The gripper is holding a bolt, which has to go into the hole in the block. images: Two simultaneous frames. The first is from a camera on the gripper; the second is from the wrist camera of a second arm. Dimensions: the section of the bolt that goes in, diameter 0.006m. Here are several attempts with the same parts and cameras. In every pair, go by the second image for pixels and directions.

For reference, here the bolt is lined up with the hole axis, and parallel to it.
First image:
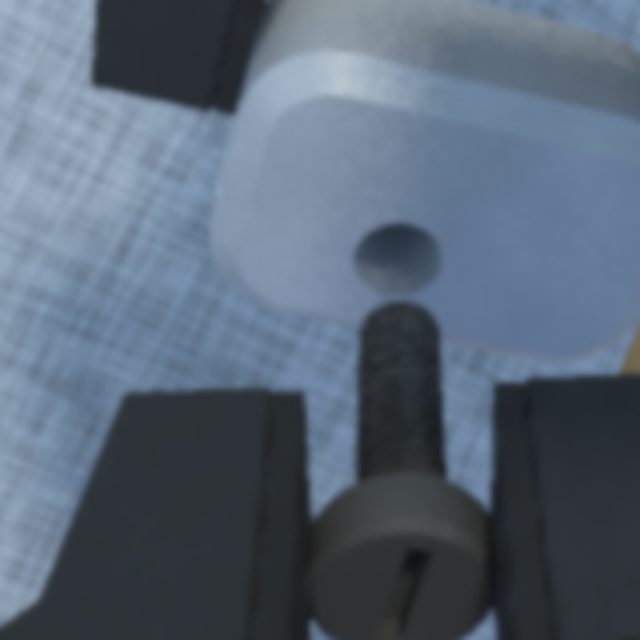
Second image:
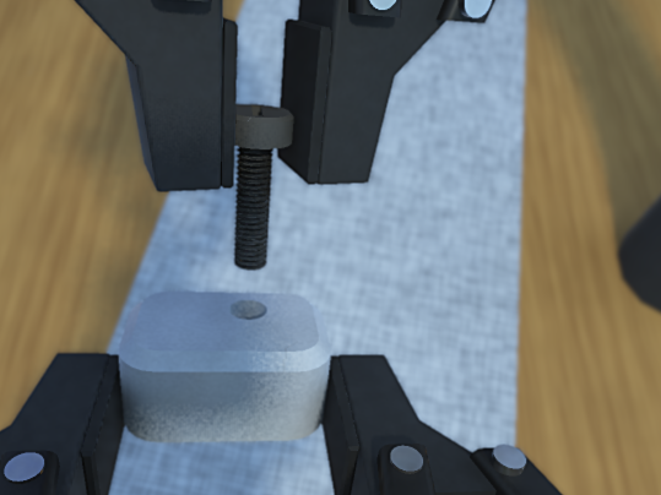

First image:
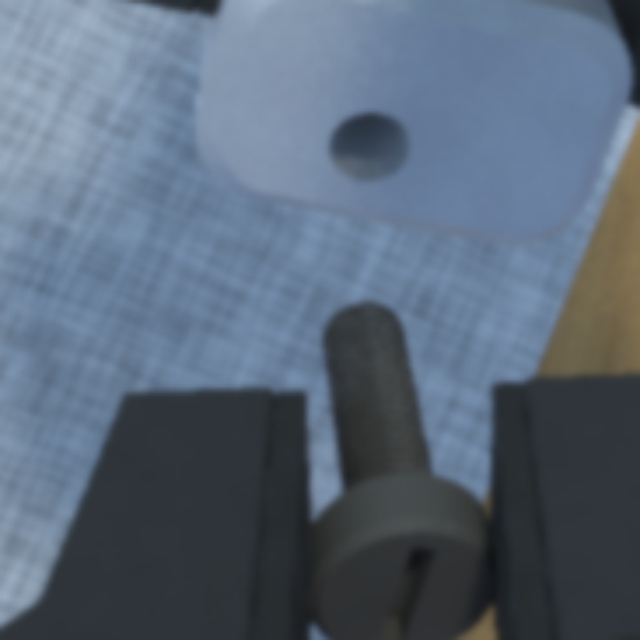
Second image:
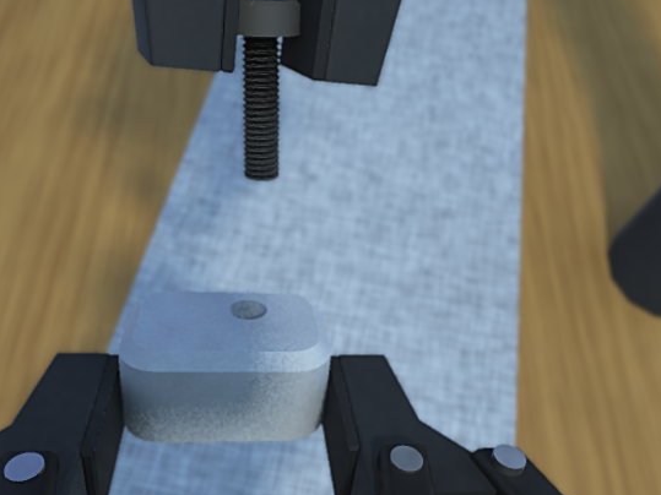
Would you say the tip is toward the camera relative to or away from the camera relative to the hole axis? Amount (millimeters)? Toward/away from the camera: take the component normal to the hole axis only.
away, 1.6 mm

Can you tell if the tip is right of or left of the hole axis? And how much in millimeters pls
right, 1.2 mm

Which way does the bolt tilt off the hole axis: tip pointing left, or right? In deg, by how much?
right, 3 degrees

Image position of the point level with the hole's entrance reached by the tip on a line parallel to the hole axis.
(255, 305)

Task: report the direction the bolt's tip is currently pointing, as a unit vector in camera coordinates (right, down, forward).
[-0.04, 0.88, 0.47]

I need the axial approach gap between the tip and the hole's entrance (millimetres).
24.7 mm

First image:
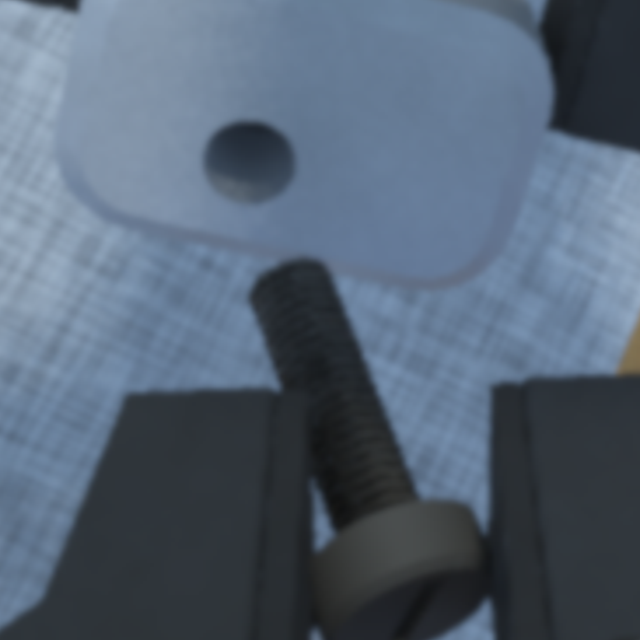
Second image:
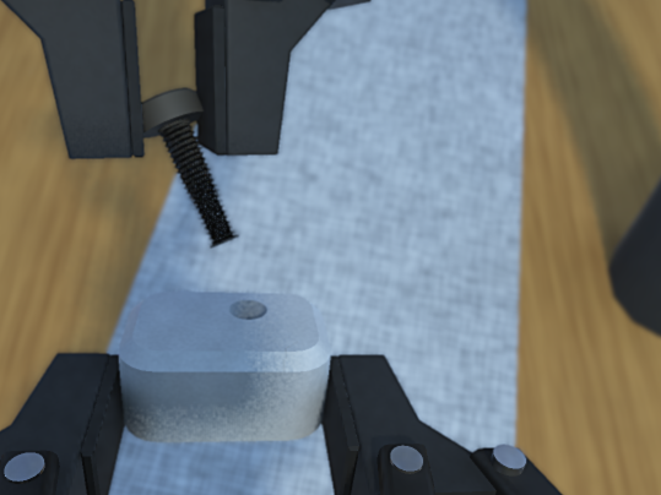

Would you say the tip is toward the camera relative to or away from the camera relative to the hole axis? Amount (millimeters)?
away, 3.2 mm

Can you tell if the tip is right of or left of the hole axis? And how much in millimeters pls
left, 4.5 mm

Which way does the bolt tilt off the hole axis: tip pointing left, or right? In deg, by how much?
right, 25 degrees

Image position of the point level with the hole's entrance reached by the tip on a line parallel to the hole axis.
(223, 299)

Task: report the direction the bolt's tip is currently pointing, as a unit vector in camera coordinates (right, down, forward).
[0.38, 0.91, 0.14]

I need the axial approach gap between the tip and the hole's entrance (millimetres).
11.6 mm
